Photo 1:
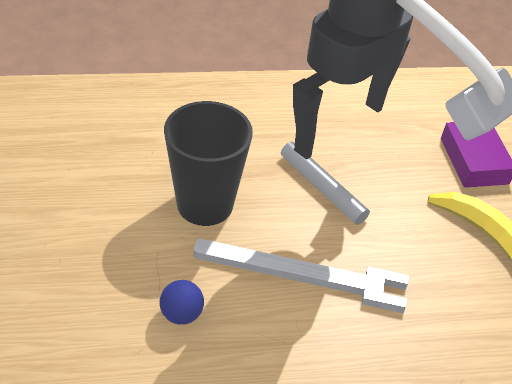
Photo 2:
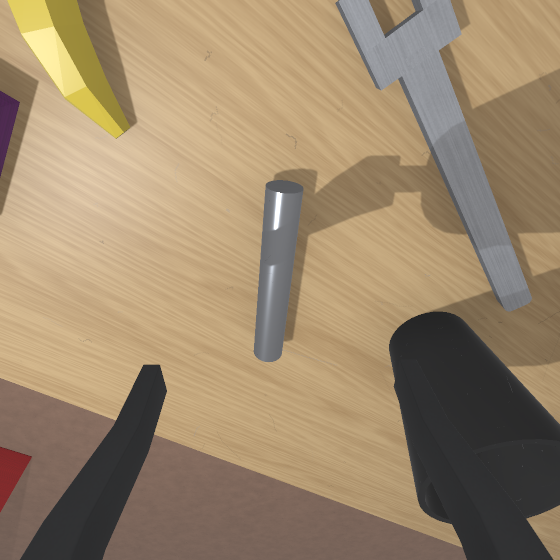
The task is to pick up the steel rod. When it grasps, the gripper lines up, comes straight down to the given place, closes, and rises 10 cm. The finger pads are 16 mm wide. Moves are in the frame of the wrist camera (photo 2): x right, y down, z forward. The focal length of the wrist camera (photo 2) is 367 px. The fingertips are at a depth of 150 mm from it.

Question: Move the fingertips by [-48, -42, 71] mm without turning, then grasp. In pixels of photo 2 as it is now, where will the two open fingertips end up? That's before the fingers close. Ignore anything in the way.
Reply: [121, 276] and [279, 273]

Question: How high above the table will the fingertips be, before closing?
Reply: 6 mm

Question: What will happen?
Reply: A finger hits the steel rod on the way in.
